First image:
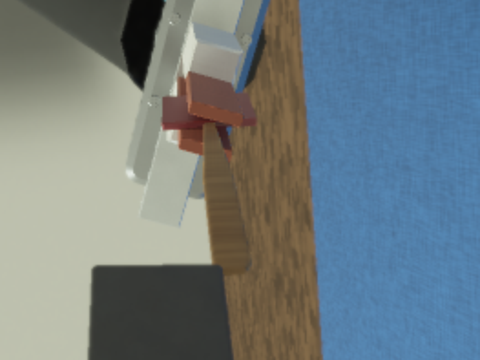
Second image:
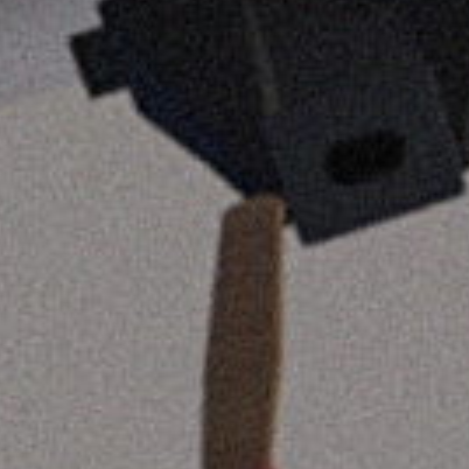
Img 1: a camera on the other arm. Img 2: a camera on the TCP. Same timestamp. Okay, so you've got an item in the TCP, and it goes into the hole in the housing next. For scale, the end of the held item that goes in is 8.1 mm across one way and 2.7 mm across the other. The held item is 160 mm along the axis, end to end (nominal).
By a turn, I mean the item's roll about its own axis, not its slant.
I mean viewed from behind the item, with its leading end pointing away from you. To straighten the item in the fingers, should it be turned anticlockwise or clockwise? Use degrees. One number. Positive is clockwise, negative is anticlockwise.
-18
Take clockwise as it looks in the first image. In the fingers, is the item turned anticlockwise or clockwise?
Anticlockwise
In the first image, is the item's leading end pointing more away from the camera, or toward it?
Toward
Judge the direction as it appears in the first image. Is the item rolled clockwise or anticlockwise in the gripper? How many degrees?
Anticlockwise, 18 degrees
